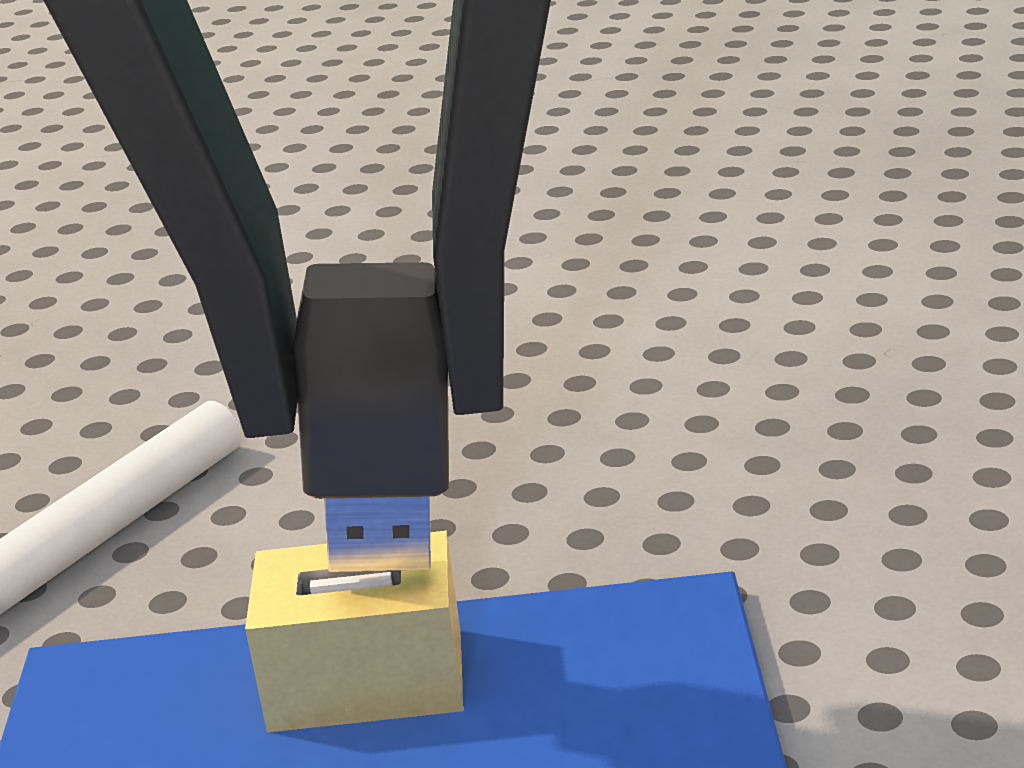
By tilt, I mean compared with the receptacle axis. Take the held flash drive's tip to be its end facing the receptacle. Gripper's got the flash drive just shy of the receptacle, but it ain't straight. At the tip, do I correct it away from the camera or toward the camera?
Toward

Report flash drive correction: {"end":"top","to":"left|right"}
{"end":"top","to":"left"}

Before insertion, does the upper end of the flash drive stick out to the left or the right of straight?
right

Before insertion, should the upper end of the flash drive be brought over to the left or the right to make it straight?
left

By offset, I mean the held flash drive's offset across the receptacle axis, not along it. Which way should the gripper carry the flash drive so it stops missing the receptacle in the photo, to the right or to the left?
It should carry it to the left.

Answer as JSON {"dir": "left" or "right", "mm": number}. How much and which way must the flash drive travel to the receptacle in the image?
{"dir": "left", "mm": 4}

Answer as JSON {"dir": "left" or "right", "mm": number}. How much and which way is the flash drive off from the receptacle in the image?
{"dir": "right", "mm": 4}
